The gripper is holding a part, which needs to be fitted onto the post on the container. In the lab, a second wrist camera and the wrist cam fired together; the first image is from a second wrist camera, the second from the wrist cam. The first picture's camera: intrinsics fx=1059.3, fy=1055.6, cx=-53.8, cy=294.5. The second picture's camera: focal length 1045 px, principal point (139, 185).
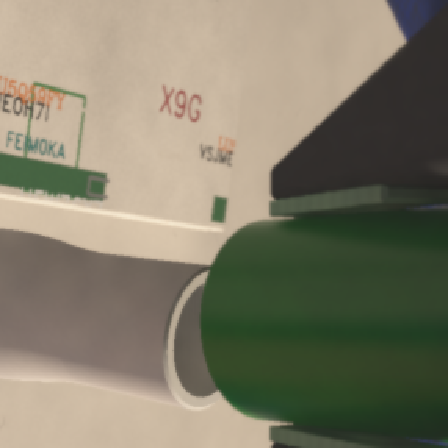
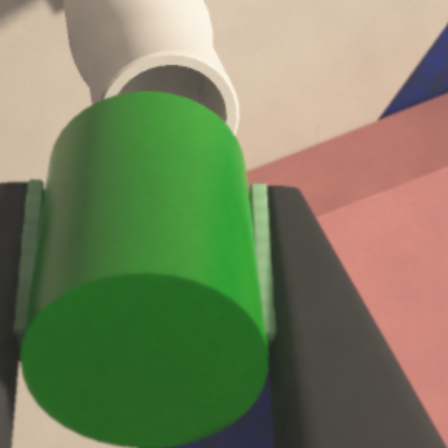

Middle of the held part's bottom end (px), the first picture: (268, 319)
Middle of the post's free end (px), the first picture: (209, 338)
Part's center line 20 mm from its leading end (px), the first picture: (431, 323)
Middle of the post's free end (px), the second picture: (168, 120)
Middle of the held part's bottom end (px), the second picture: (147, 174)
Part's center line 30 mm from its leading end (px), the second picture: (144, 359)
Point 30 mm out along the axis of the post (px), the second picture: (207, 240)
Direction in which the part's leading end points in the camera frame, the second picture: [0.01, -0.59, 0.81]
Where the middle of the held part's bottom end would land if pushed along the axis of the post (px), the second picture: (138, 141)
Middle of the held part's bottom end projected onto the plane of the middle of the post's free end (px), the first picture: (199, 309)
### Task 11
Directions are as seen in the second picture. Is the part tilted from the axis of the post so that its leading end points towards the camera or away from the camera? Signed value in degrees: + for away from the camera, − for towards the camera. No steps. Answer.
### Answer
-7
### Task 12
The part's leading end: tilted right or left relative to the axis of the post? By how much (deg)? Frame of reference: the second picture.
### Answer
Right, 9 deg
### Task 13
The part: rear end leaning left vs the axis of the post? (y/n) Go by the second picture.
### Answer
Yes
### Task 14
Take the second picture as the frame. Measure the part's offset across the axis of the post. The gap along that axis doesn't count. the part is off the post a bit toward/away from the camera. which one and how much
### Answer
away, 1.6 mm
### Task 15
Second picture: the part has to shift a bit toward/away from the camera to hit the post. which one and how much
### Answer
toward, 1.6 mm
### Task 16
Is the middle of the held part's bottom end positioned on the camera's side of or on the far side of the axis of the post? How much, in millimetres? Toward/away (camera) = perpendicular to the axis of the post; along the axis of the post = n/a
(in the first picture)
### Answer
Camera's side, 3.1 mm
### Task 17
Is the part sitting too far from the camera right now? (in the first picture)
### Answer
No
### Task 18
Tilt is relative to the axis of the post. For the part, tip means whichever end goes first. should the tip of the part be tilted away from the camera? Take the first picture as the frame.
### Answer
no
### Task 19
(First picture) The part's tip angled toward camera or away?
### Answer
away
